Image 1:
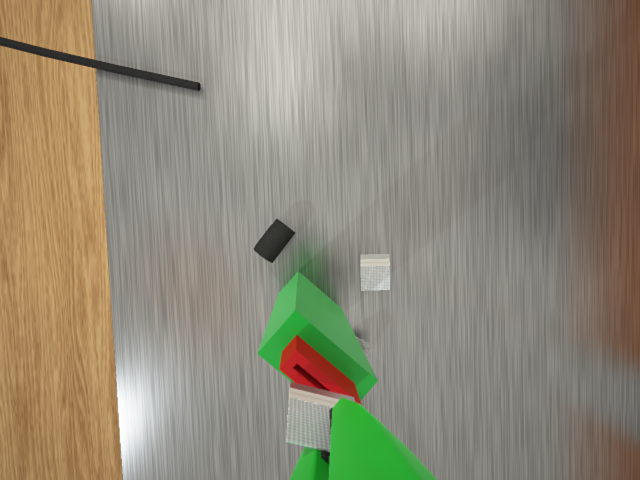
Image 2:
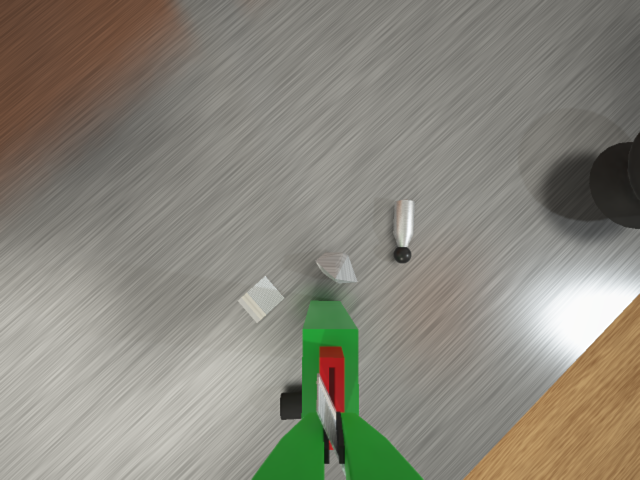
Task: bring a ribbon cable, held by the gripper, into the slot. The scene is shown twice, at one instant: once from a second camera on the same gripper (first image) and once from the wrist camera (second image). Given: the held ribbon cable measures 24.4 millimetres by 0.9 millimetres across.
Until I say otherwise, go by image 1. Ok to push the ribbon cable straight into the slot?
Not yet. Turn the ribbon cable 25° clockwise, as seen from its tail end. Then guide it straight in.

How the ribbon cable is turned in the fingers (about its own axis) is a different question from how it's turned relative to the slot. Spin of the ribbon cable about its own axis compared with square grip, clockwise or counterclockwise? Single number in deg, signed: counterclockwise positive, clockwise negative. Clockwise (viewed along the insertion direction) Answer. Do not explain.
+25
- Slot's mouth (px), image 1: [320, 387]
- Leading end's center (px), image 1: [322, 390]
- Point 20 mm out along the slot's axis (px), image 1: [325, 421]
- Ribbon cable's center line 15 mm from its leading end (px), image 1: [325, 416]
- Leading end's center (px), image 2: [332, 404]
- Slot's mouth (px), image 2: [331, 403]
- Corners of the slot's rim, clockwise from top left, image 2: [329, 367], [334, 367], [334, 439], [329, 439]
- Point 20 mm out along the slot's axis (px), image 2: [334, 432]
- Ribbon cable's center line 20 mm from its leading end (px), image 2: [334, 433]
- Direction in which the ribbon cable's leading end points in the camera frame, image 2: [0.00, 0.10, 0.99]
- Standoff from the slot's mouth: 2 mm
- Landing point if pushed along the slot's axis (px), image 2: [331, 402]
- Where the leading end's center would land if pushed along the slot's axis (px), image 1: [321, 388]
